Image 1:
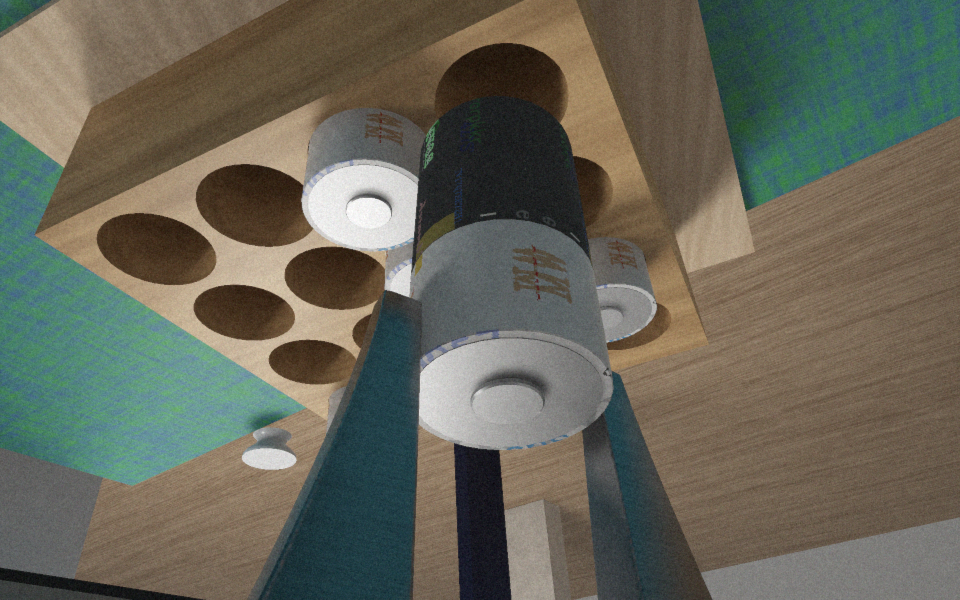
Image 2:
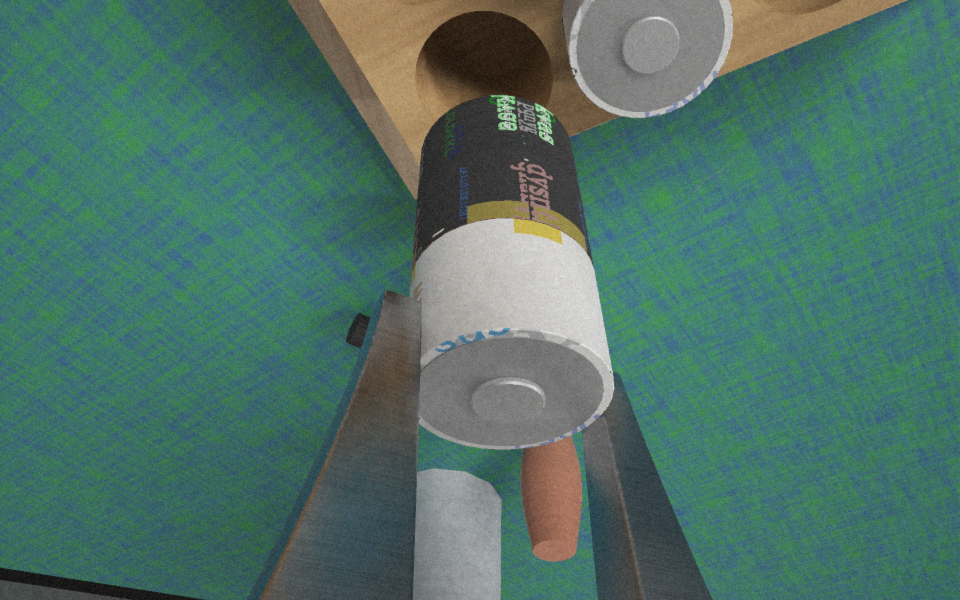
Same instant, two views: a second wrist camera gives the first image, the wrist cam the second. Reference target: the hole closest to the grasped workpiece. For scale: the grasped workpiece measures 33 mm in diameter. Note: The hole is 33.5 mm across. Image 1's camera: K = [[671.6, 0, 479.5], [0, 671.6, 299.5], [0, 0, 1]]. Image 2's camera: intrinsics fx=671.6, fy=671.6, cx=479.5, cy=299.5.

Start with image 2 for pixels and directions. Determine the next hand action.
Swing the grasped workpiece's tail end 3 deg to the left and 6 deg toward the viewer, pivoting on its leading end. Shift the grasped workpiece 3.8 mm to the left and 5.7 mm toward the viewer. Then guide it straight in.
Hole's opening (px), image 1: (501, 103)
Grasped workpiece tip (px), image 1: (496, 163)
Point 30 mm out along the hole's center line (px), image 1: (512, 188)
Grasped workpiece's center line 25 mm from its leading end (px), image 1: (499, 241)
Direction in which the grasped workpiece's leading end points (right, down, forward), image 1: [-0.01, -0.74, 0.67]
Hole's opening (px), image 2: (483, 81)
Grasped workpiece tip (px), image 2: (496, 162)
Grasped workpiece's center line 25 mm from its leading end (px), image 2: (500, 240)
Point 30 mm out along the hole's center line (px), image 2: (479, 142)
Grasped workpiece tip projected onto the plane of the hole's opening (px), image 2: (498, 104)
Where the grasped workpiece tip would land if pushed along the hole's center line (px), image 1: (487, 83)
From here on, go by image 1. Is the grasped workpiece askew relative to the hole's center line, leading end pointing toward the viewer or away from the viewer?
Away
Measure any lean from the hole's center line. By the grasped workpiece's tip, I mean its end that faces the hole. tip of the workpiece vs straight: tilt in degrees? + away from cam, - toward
+6°
